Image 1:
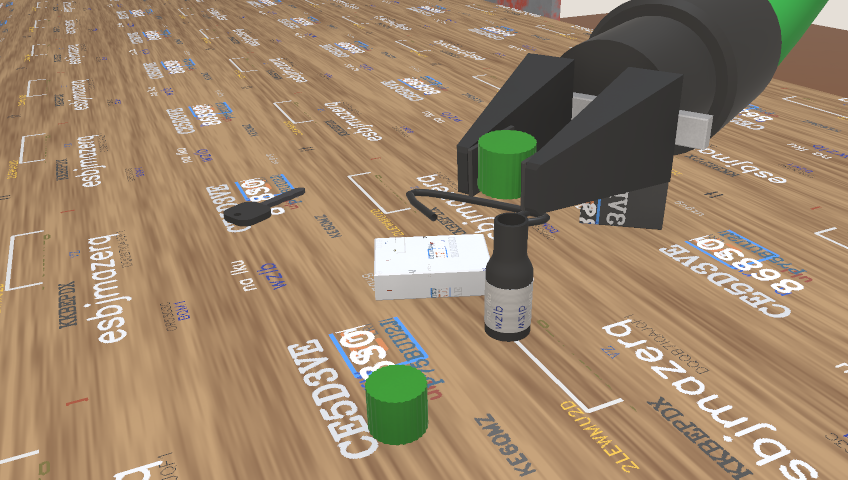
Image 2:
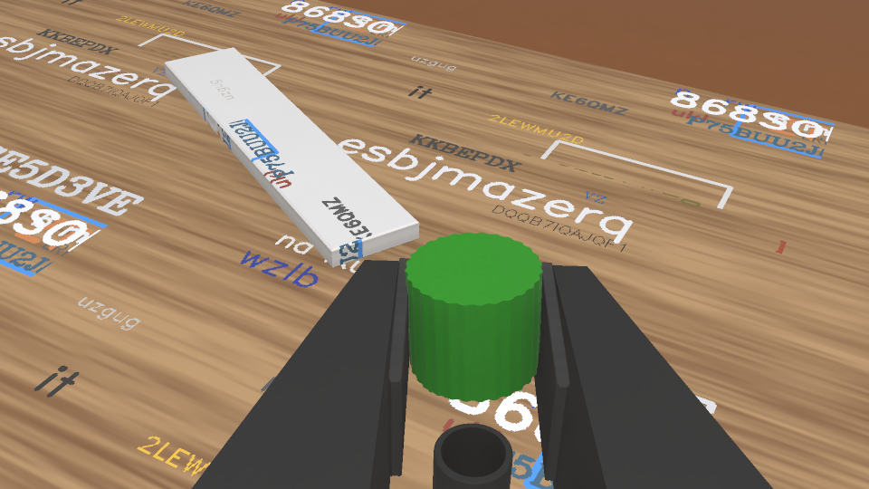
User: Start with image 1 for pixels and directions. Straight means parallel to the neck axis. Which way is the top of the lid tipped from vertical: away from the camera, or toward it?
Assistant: toward
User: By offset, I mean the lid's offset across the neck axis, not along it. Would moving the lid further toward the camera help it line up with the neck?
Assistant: No
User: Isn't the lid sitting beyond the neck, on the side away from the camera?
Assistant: No
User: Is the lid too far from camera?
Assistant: No
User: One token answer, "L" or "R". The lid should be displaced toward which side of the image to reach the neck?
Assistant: R
